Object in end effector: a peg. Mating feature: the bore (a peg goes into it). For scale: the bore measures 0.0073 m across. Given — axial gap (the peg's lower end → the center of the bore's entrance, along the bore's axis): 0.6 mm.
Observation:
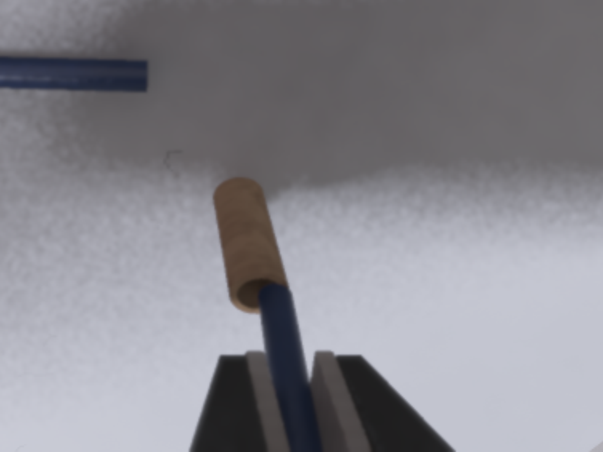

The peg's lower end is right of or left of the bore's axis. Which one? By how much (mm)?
right, 2.3 mm

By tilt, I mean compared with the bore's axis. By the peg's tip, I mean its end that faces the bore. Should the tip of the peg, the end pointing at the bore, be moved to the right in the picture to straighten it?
No

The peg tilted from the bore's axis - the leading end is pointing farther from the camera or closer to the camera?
farther

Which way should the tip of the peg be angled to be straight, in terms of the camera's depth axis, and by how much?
Toward the camera, 9°

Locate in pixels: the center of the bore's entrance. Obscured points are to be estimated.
[259, 294]

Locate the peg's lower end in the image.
[275, 297]

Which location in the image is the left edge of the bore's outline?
[236, 297]

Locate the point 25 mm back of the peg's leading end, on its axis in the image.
[298, 443]

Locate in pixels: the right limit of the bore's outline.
[282, 290]

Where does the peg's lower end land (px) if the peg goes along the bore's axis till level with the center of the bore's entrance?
[274, 294]

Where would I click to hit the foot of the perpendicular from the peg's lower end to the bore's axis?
[260, 297]

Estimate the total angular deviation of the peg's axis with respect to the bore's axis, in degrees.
10°
